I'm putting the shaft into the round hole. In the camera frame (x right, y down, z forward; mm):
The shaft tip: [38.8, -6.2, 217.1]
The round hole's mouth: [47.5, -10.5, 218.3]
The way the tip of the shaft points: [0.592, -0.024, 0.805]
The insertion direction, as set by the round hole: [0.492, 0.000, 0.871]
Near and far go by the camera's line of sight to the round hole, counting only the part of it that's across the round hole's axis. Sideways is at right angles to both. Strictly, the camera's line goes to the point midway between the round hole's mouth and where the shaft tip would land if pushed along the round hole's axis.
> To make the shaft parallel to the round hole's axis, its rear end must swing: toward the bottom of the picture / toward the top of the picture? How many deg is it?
up, 2°

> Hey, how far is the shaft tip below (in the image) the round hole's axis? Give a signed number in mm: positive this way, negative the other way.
5.1

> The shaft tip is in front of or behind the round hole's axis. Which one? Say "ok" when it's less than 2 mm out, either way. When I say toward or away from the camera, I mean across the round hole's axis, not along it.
behind

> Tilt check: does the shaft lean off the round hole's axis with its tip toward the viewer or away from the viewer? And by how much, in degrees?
toward, 7°
